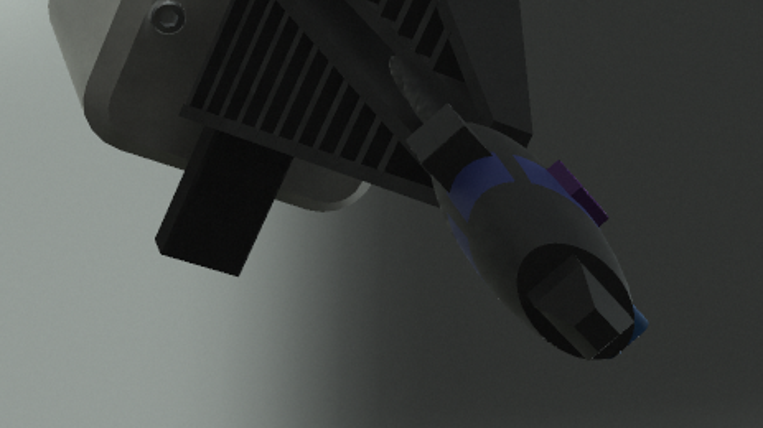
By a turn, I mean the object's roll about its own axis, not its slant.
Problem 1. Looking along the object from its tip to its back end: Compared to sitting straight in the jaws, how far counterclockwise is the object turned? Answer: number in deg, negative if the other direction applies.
-24.9

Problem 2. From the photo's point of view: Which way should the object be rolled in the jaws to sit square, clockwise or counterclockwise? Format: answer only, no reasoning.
counterclockwise

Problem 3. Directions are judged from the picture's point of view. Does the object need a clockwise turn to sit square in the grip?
no
